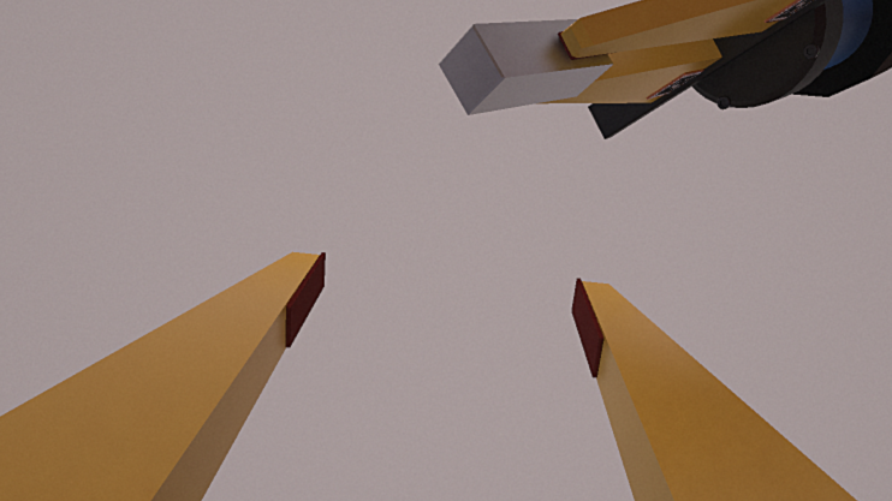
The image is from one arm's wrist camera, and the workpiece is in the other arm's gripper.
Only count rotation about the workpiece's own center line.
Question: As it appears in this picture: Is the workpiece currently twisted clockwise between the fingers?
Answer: No

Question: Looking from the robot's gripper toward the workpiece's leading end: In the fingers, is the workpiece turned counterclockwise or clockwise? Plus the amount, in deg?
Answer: Clockwise, 5 degrees
